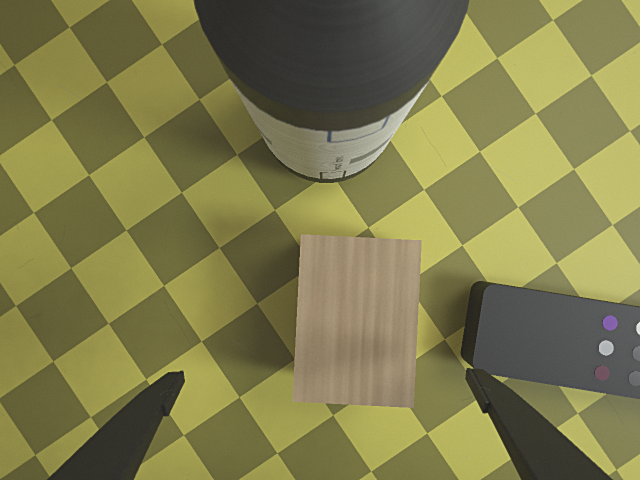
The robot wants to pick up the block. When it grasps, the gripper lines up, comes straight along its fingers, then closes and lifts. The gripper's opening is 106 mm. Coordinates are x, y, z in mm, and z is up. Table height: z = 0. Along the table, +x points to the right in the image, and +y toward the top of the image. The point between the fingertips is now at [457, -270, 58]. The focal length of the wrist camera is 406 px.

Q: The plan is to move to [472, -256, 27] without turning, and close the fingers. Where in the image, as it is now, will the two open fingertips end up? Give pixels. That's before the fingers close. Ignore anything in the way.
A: [239, 322] and [474, 319]

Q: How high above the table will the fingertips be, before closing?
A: 27 mm

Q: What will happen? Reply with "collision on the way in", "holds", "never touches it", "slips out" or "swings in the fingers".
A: holds
